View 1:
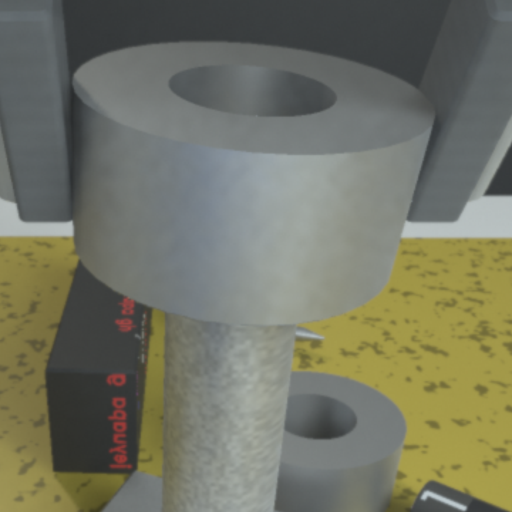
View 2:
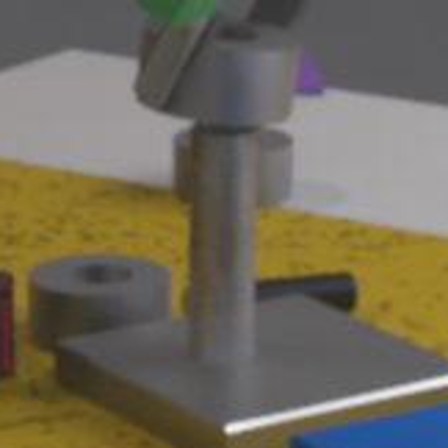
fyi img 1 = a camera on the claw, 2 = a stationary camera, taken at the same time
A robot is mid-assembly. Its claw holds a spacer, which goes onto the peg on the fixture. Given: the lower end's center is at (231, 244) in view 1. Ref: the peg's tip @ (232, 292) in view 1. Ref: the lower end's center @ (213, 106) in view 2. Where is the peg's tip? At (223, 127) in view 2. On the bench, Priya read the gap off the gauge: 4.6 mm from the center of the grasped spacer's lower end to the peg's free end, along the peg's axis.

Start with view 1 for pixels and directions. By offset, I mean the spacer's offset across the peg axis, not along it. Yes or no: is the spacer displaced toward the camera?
No
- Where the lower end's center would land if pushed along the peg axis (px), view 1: (228, 283)
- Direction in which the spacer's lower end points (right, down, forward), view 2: [-0.12, 0.90, 0.41]

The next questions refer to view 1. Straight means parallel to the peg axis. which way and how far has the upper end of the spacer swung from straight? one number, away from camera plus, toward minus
-4.4°

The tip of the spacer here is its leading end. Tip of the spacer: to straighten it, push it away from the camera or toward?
Toward
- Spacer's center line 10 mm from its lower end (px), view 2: (218, 60)
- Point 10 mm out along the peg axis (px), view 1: (238, 202)
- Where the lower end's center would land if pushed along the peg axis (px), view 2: (213, 126)
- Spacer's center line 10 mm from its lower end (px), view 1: (243, 153)

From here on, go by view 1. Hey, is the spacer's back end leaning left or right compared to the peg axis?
Right

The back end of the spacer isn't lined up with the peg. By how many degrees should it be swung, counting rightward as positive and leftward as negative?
-3.6°

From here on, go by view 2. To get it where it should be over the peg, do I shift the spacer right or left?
right

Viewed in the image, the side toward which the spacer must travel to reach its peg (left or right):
Right
